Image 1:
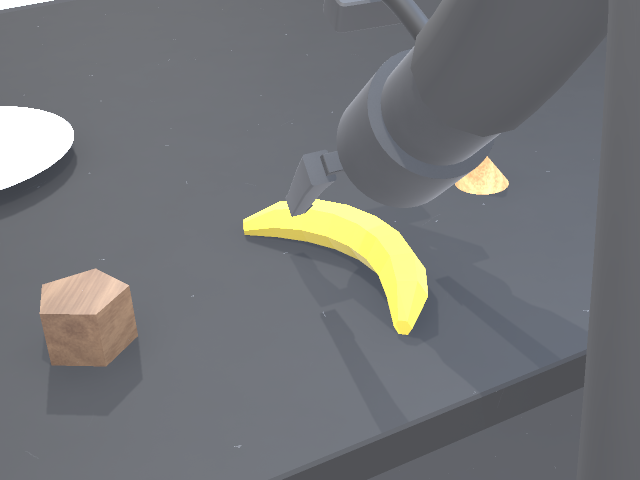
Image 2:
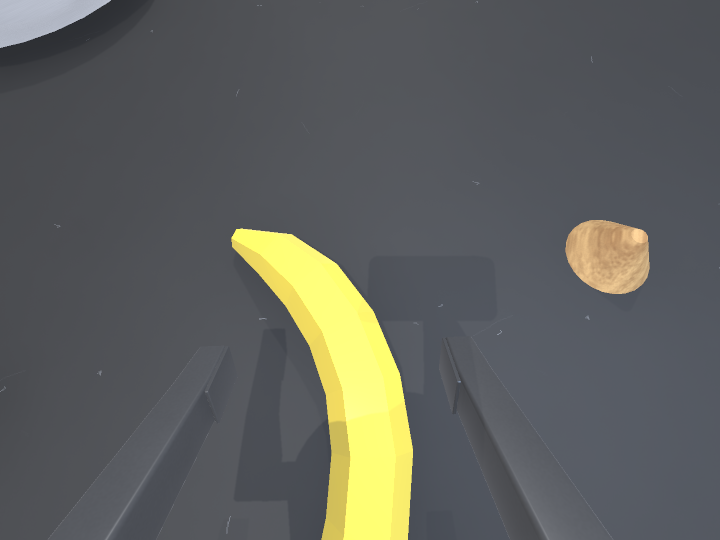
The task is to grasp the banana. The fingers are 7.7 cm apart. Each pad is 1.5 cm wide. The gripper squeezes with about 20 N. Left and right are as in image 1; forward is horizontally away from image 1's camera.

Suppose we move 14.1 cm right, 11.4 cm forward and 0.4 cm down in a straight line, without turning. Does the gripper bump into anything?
No
